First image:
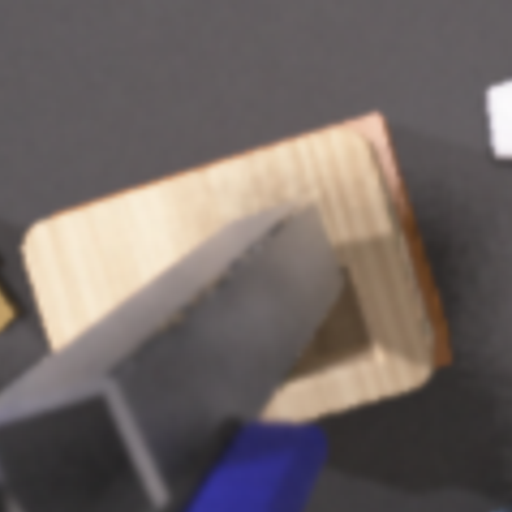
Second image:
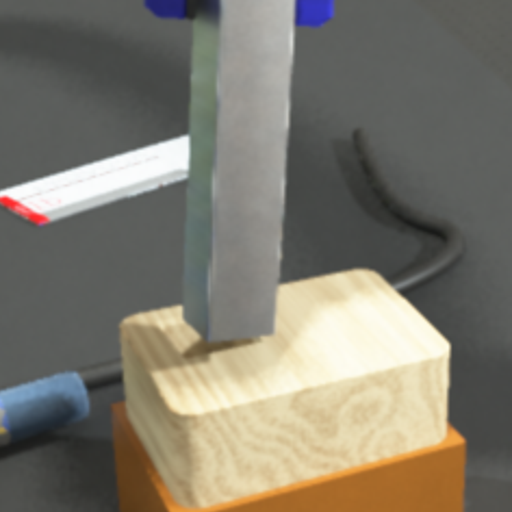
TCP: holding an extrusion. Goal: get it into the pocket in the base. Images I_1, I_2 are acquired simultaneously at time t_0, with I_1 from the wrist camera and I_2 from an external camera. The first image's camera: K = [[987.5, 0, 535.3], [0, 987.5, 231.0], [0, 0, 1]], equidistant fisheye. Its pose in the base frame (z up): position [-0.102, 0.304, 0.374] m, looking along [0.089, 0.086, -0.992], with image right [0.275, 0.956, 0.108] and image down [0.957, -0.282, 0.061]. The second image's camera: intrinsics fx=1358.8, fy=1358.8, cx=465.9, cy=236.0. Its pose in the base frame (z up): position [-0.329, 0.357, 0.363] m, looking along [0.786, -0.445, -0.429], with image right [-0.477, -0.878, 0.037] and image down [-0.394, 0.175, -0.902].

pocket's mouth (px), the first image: [315, 327]
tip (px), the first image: [284, 255]
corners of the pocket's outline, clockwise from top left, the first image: [255, 294], [347, 266], [376, 360], [285, 386]
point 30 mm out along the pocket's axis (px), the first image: [289, 364]
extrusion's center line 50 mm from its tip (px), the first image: [174, 371]
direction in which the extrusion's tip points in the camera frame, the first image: [-0.02, -0.21, 0.98]
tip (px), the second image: [228, 326]
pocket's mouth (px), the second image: [209, 331]
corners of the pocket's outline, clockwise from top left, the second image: [162, 322], [231, 308], [256, 340], [185, 356]
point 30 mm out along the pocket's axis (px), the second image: [202, 202]
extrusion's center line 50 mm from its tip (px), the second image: [240, 82]
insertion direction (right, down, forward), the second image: [-0.04, 0.90, 0.43]
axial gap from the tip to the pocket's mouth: 0.77 cm
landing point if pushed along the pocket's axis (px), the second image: [230, 358]
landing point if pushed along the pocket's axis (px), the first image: [291, 251]
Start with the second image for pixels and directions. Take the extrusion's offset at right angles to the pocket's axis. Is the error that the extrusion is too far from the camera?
No
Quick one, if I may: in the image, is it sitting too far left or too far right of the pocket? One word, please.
right
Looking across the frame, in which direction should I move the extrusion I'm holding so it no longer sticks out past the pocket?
To the left.
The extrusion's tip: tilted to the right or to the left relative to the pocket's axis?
left
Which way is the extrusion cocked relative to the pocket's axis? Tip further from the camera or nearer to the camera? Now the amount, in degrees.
nearer, 9 deg
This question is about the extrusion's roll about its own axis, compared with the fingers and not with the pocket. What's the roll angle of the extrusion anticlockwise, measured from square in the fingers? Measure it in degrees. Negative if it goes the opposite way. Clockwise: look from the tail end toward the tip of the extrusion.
16
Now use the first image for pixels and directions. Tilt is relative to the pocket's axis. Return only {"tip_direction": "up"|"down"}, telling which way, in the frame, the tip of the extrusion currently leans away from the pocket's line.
{"tip_direction": "up"}
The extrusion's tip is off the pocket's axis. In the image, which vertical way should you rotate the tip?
Down
